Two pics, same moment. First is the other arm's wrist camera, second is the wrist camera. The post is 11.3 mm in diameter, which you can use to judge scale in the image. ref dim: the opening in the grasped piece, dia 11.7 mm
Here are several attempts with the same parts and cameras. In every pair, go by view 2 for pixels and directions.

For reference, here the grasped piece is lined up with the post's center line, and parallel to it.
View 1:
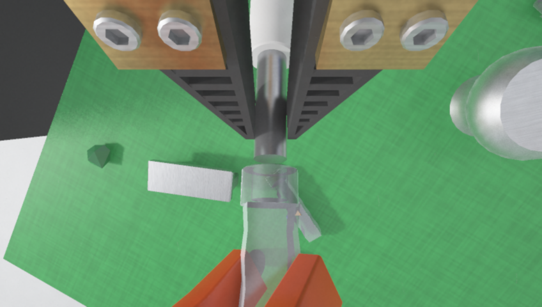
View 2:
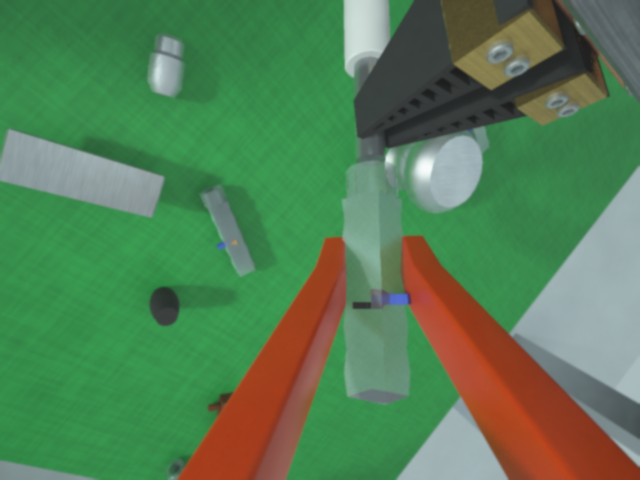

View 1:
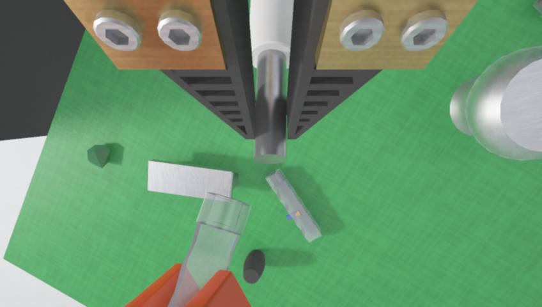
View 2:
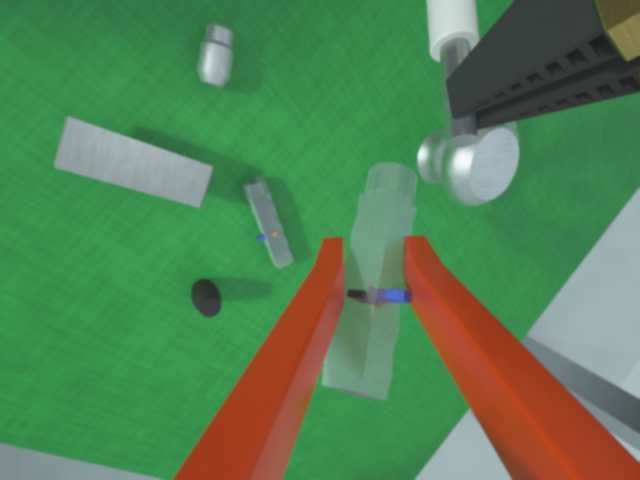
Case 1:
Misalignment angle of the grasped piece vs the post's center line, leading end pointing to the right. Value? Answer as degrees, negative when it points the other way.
10
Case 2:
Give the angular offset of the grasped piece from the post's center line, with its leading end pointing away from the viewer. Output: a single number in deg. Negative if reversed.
12
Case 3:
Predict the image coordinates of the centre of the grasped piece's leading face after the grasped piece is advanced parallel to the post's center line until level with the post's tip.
(391, 149)

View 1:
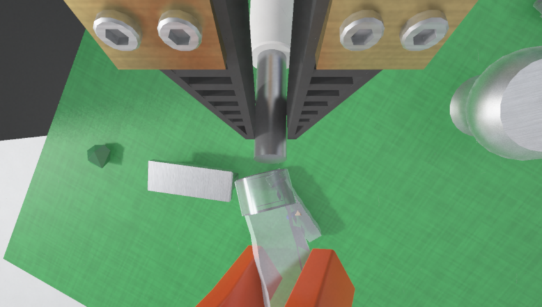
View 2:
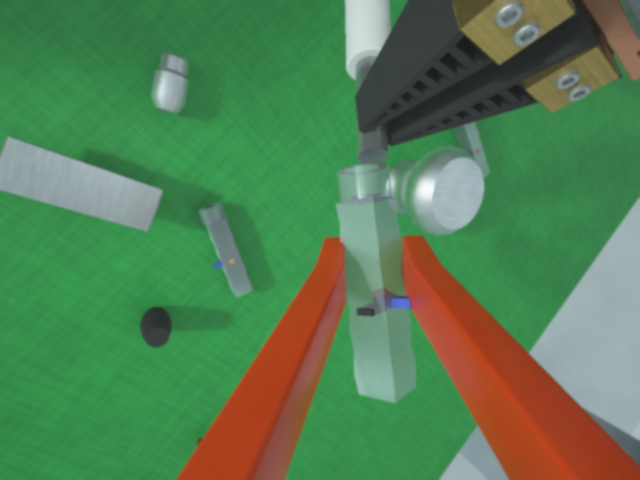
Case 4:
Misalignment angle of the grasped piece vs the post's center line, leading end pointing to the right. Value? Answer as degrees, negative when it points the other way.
-4
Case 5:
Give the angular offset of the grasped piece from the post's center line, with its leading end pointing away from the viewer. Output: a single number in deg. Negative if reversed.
-16
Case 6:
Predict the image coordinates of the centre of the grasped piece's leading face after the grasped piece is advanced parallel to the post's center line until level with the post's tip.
(362, 156)

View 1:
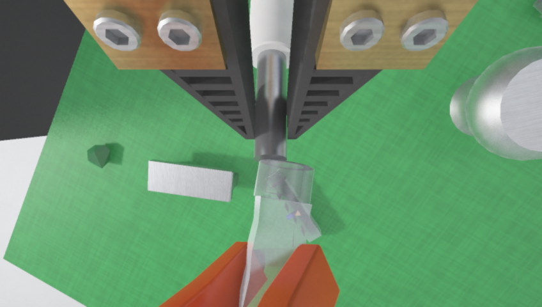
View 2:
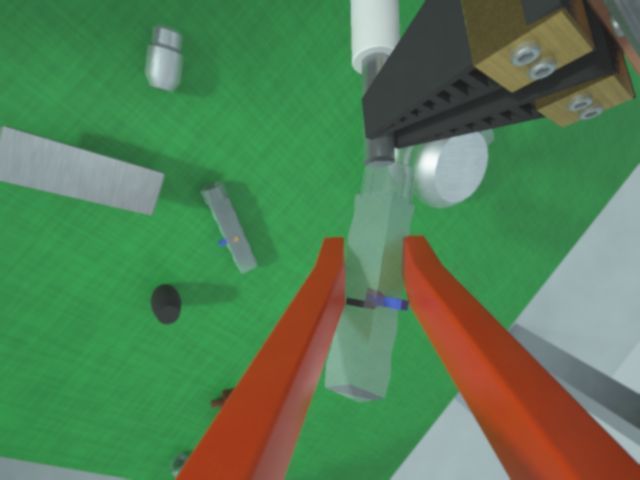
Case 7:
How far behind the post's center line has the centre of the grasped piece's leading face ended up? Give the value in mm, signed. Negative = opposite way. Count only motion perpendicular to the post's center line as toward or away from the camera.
4
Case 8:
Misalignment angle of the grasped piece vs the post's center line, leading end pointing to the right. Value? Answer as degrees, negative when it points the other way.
10
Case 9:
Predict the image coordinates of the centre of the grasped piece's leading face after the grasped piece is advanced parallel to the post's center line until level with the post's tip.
(389, 165)

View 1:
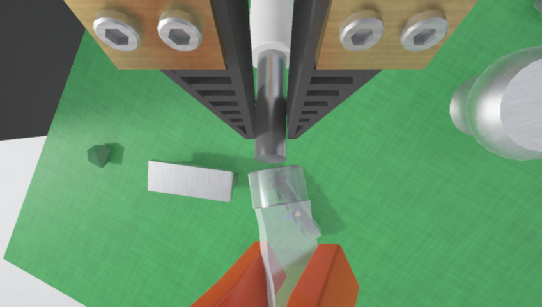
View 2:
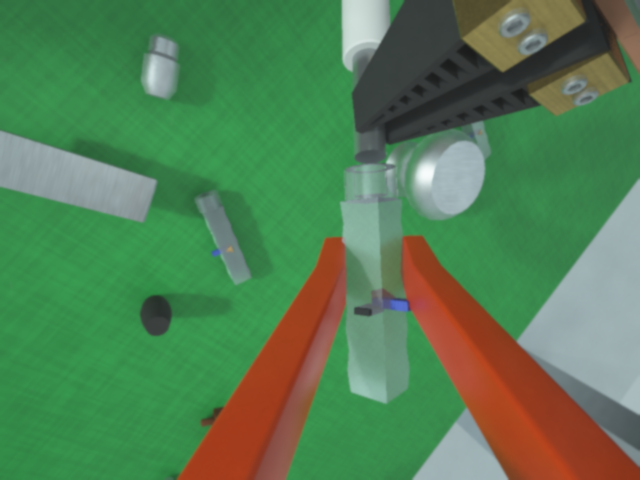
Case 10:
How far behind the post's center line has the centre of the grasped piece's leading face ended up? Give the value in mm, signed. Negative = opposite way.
3
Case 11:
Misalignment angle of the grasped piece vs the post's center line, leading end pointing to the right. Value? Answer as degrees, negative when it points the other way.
-1
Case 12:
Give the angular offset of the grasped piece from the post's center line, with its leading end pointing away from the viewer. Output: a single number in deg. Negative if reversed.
-13
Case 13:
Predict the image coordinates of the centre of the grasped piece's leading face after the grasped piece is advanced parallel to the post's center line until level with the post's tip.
(369, 160)

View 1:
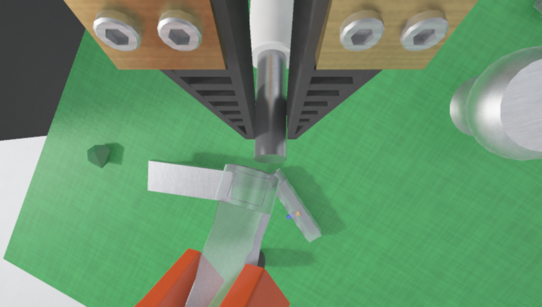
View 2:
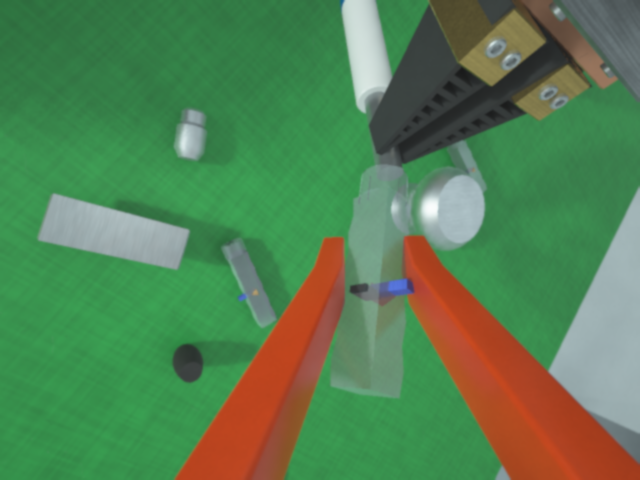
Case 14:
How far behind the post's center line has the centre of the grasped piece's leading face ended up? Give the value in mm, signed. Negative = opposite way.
-5
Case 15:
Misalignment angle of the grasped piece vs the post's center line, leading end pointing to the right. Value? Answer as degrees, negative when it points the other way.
12
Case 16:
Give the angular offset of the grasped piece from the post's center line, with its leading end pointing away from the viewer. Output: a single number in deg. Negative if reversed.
9
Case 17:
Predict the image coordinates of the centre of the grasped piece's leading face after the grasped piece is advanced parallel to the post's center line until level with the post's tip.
(382, 168)
